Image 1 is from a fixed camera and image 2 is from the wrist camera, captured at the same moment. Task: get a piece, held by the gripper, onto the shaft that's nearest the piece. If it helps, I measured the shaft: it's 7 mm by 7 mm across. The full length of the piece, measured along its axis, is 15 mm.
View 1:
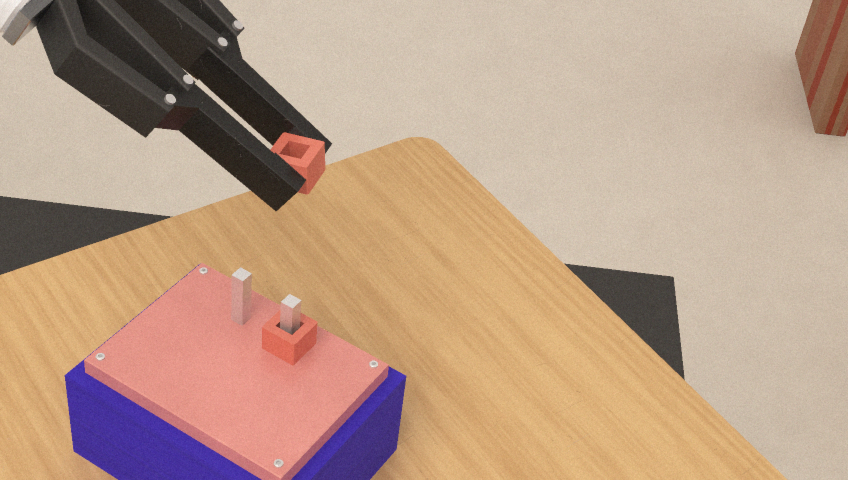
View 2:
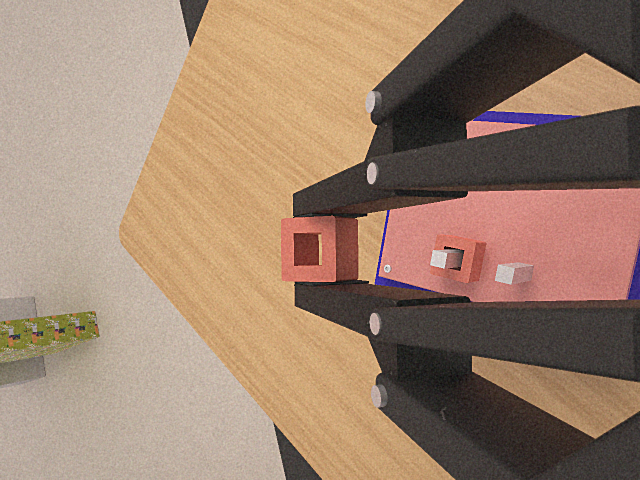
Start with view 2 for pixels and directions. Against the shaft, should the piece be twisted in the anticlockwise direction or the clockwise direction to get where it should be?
clockwise

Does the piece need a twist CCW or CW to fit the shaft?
It needs a 13° twist CW.

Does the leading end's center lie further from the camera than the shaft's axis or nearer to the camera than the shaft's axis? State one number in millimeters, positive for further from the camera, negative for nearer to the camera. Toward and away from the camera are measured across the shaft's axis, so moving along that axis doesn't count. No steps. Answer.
1.8

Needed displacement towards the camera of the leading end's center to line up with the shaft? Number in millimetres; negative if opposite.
1.8

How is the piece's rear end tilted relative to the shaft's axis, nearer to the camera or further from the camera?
nearer
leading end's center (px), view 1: (296, 177)
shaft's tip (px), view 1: (291, 301)
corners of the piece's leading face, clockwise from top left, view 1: (285, 159), (326, 169), (308, 195), (266, 185)
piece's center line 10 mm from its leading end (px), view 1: (295, 158)
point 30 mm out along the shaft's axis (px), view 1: (293, 255)
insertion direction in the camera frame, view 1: [-0.10, 0.74, 0.66]
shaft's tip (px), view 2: (438, 259)
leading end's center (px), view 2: (331, 249)
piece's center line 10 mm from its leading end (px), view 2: (316, 249)
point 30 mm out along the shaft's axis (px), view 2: (408, 261)
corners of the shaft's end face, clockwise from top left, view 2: (432, 250), (447, 253), (444, 268), (430, 265)
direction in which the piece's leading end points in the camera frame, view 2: [0.52, 0.02, 0.85]
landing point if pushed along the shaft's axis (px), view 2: (434, 247)
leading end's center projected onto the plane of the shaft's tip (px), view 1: (290, 309)
